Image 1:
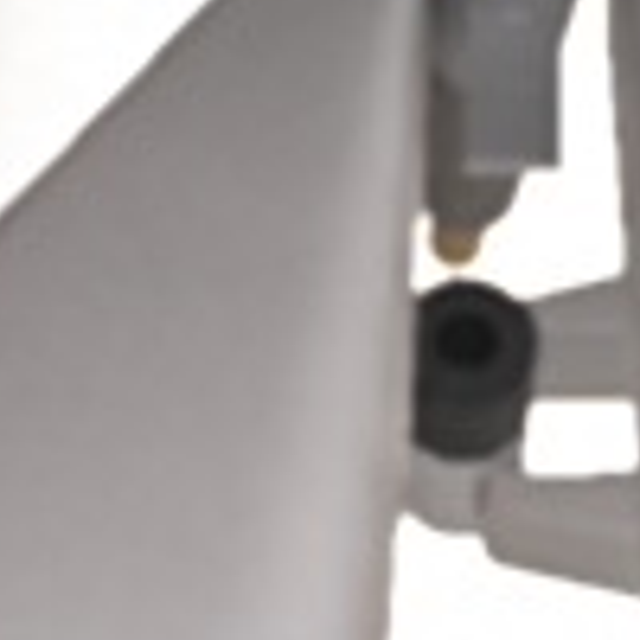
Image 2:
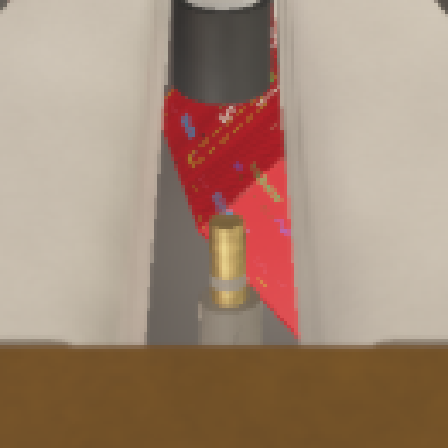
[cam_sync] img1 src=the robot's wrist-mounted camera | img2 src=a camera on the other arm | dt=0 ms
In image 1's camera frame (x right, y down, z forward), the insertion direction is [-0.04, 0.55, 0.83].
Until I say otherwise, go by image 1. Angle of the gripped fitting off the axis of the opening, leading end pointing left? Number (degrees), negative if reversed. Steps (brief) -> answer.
Leading end at (454, 243)
30 mm back along its center line: (490, 66)
If it were straight, that would be at (463, 52)
The difference has a component of 27.8 px right
At about 14.74 px/mm, that's 27.8 / 14.74 = 1.9 mm
Its tail end leans asin(1.9 / 30) = 4° that way, so its leading end points left
Final answer: 4
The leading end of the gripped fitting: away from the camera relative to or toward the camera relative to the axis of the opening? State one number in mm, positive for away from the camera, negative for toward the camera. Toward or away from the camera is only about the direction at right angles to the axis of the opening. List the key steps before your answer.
Image 1: leading end at (454, 243), opening at (466, 340)
Image 2: leading end at (226, 220), opening at (222, 85)
Let g be the gap along the axis, d the offset away from image 1's camera, and s the offset to the right in image 1
s ≈ -1.3 mm
In image 1 it looks 7.4 mm out along the axis: 0.4 g + 0.92 d + 0.01 s = 7.4
In image 2 it looks 17.7 mm out along the axis: 0.91 g + 0.02 d + 0.41 s = 17.7
Solving: g = 20.1 mm, d = -0.7 mm
Final answer: -0.7
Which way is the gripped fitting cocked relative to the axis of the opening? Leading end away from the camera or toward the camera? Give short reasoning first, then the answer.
If it were straight, the gripped fitting would be seen about 25° from end-on
It's seen about 24° from end-on
Its tail end leans 25 - 24 = 1° toward the camera, so its leading end points away from the camera
Final answer: away
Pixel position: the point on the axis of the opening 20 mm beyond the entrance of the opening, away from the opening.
(472, 237)
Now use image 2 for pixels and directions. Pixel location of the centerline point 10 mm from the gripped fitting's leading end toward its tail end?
(229, 290)
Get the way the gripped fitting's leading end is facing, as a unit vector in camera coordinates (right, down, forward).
[-0.04, -0.98, -0.22]
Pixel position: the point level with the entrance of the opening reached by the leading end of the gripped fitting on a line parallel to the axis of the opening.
(226, 80)
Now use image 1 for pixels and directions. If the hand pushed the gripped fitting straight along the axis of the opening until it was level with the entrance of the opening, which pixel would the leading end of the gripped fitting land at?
(450, 346)
